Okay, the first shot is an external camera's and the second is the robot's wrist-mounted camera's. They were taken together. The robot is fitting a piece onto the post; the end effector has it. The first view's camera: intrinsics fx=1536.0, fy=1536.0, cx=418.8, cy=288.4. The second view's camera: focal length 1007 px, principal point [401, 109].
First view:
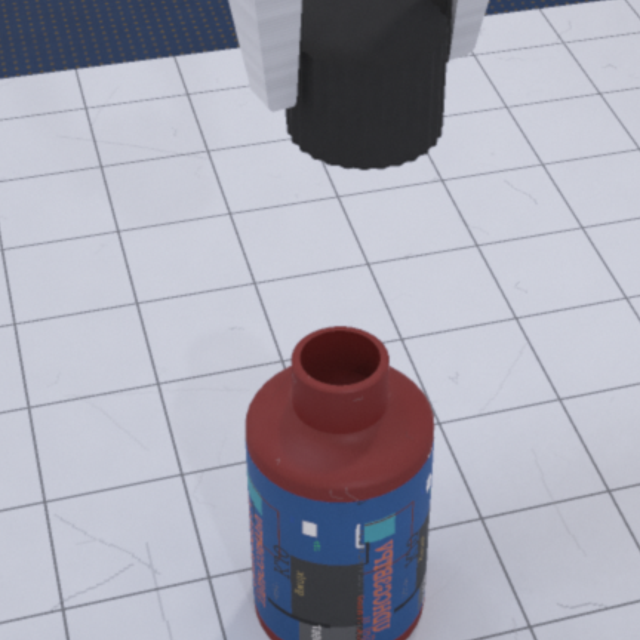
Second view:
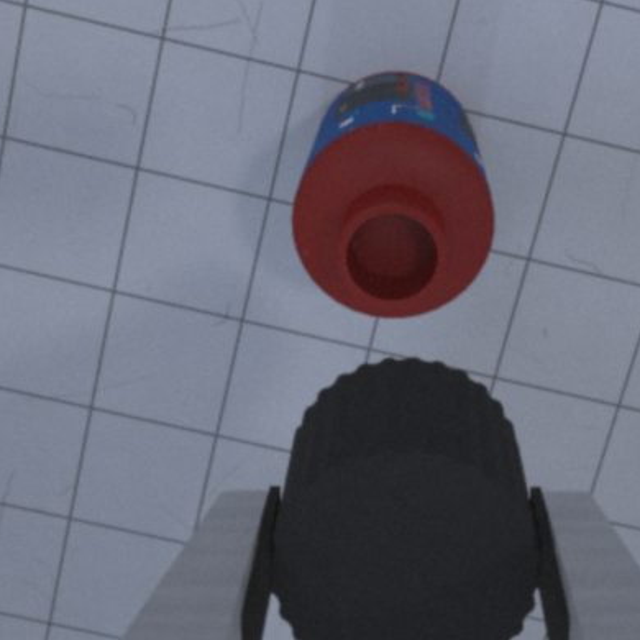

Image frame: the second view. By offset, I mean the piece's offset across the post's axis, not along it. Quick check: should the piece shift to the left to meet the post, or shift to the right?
It should shift to the left.
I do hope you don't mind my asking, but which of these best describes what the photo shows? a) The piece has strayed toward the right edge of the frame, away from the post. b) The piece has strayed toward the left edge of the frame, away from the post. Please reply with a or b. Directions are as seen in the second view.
a
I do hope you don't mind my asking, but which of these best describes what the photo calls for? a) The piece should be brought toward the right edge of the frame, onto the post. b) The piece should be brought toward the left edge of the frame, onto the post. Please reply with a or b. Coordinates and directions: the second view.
b
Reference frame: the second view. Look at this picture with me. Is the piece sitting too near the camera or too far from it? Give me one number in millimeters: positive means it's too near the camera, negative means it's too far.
-4.1 mm
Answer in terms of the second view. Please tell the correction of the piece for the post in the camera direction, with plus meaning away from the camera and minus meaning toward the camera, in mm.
-4.1 mm
